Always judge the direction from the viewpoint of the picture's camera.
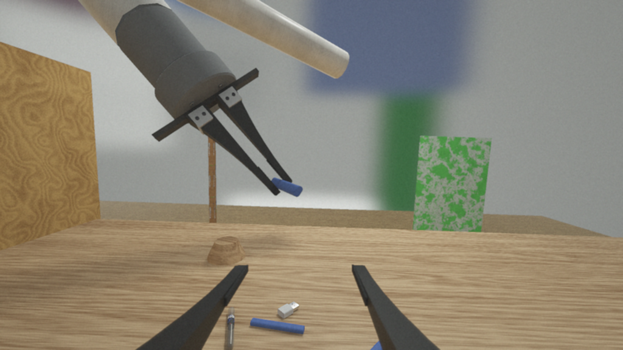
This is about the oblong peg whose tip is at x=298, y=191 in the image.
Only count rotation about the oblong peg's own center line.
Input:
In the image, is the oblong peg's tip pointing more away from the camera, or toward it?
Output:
Toward
